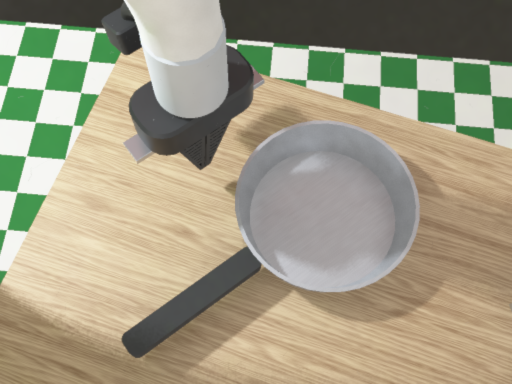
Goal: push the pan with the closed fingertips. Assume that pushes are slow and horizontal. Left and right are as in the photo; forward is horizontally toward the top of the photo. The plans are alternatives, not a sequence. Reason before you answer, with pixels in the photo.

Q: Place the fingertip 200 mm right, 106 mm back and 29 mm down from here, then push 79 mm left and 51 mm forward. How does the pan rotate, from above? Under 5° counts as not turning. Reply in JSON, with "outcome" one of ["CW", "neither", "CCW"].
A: Center of mass: (316, 217)
Path: (423, 285) to (333, 231)
The line of the push goes through the center of mass.
That leaves almost no lever to turn it.
Answer: {"outcome": "neither"}

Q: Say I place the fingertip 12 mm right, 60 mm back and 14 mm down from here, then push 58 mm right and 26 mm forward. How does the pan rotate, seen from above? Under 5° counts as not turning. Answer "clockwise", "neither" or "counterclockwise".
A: Center of mass: (316, 217)
Path: (215, 231) to (279, 205)
Looking along the push, its line passes 23 mm left of the center of mass.
Pushing on the left turns it clockwise.
Answer: clockwise

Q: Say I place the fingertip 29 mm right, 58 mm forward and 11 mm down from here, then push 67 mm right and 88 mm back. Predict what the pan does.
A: Center of mass: (316, 217)
Path: (236, 117) to (307, 201)
Looking along the push, its line passes 1 mm left of the center of mass.
That leaves almost no lever to turn it.
Answer: It slides along with almost no turn.

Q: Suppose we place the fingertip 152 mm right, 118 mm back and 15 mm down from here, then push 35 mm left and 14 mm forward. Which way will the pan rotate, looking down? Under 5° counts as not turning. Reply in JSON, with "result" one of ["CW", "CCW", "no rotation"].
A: Center of mass: (316, 217)
Path: (374, 295) to (333, 280)
Looking along the push, its line passes 52 mm left of the center of mass.
Pushing on the left turns it clockwise.
Answer: {"result": "CW"}

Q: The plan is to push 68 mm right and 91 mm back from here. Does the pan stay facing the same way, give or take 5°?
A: Center of mass: (316, 217)
Path: (203, 165) to (279, 259)
Looking along the push, its line passes 57 mm right of the center of mass.
Pushing on the right turns it counterclockwise.
Answer: No
